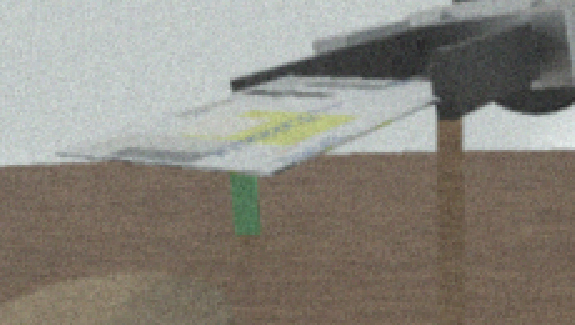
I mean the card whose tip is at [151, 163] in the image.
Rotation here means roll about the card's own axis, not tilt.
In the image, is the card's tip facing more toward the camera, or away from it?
Toward
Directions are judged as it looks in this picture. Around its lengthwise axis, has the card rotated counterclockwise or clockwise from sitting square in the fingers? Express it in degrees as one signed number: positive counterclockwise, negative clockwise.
-8.0
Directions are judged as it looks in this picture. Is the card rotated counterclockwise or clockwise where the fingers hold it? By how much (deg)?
8.0 degrees clockwise
